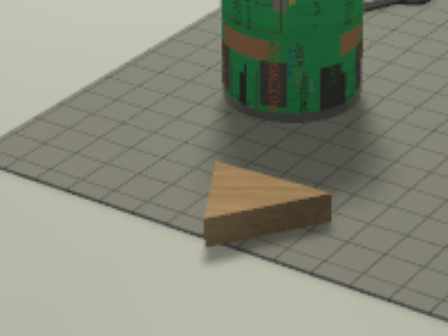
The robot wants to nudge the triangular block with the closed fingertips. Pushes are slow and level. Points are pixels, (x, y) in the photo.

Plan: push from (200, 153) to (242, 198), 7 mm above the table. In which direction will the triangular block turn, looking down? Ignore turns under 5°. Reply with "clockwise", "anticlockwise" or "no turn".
anticlockwise
